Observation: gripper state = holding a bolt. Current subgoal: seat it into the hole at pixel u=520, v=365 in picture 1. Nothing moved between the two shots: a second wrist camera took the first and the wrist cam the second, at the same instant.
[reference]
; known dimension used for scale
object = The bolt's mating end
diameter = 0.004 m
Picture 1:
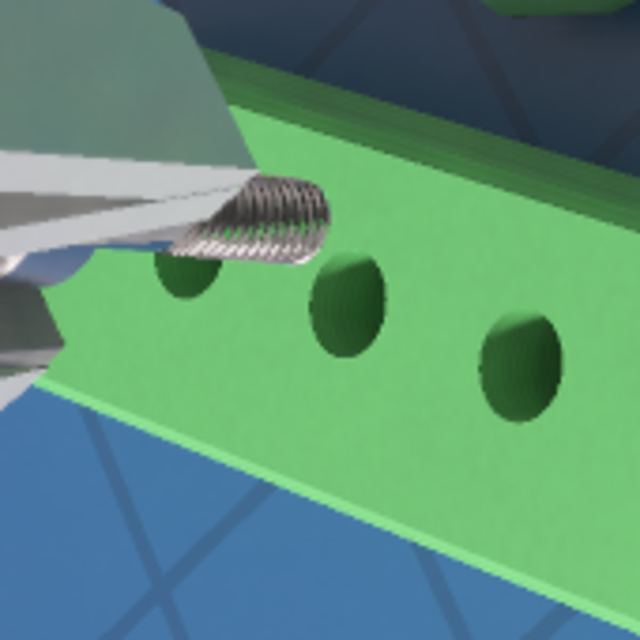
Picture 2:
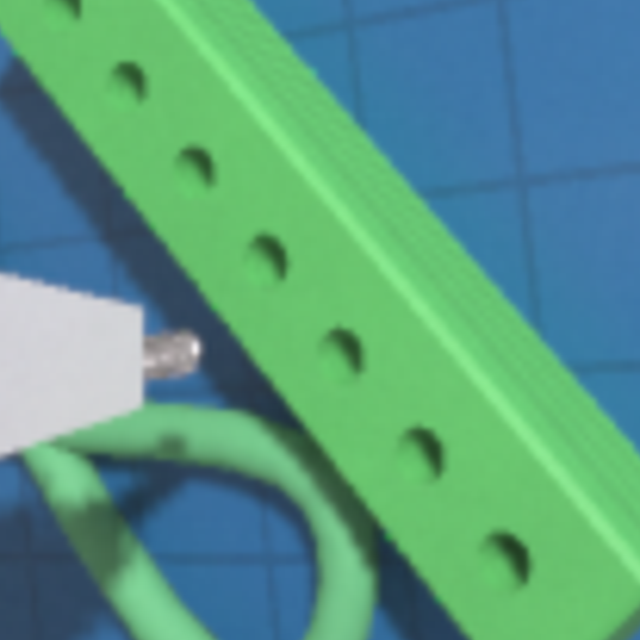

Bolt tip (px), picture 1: (300, 222)

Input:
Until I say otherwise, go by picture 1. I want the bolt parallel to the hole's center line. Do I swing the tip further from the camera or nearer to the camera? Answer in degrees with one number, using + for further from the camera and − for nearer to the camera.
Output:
-4
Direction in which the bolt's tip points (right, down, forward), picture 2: [0.54, -0.01, 0.84]
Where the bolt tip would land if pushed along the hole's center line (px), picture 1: (471, 234)
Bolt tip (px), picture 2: (185, 352)
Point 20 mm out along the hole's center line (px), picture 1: (192, 356)
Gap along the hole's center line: 11 mm

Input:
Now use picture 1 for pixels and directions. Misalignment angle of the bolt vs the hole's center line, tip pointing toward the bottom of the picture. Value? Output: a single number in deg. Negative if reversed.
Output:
1

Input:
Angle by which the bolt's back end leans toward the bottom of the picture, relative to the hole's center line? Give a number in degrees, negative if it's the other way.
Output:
-1
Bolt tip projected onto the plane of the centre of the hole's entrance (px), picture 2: (266, 338)
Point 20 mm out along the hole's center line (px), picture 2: (108, 280)

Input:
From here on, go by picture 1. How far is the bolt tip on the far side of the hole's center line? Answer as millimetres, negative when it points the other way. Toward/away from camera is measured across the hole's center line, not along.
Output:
4
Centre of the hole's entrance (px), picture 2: (265, 262)
